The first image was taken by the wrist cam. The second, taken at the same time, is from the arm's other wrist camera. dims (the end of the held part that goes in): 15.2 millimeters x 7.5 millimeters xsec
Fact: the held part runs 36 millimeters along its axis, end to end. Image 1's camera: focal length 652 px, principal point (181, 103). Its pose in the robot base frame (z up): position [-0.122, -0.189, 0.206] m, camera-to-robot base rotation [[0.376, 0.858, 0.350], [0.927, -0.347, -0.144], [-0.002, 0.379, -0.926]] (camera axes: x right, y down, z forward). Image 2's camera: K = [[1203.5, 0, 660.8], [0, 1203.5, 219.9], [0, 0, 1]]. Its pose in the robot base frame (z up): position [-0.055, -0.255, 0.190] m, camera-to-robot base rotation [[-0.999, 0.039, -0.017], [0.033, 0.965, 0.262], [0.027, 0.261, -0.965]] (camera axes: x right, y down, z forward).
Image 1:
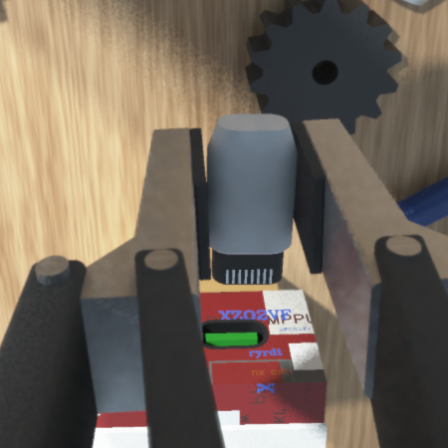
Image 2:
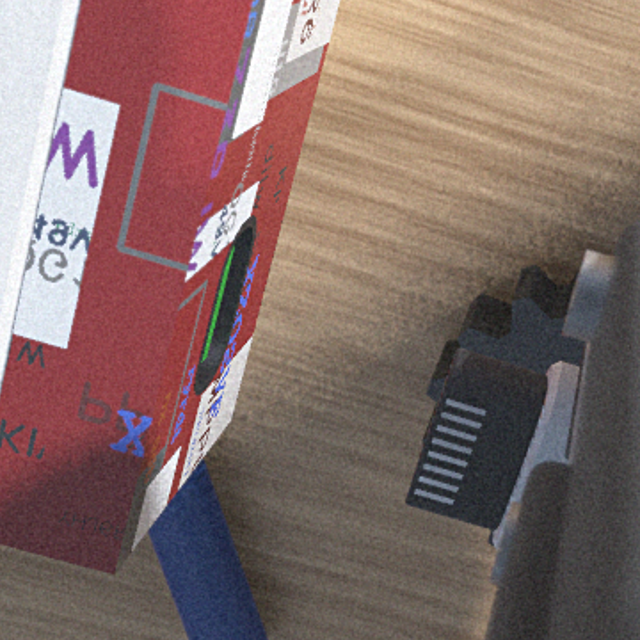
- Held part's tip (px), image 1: (246, 274)
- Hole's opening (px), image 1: (231, 333)
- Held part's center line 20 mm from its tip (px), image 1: (250, 192)
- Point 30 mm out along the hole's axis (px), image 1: (230, 225)
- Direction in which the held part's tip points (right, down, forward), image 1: [0.00, 0.94, 0.35]
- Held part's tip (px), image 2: (430, 425)
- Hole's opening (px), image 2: (225, 305)
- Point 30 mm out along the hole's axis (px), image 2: (537, 396)
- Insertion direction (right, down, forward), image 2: [-0.95, -0.30, -0.11]
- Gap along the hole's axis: 21 mm
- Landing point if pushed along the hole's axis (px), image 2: (196, 358)
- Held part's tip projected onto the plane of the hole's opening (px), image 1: (246, 351)
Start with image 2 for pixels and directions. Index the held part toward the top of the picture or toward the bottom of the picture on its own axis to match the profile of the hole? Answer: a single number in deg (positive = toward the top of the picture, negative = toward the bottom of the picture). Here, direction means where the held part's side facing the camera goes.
1
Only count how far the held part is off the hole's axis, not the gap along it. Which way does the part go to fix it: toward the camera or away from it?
Away from the camera, 4 mm.
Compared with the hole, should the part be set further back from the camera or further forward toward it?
Further back
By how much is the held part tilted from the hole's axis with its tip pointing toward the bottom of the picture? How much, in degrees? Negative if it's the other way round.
-1
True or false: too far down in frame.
True
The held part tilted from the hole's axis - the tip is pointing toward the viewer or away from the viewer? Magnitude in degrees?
Toward, 2°
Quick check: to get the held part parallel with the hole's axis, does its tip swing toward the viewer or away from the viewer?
Away
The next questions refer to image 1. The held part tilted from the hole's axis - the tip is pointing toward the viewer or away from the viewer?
Toward
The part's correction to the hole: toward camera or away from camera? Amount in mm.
Away from camera, 6 mm.
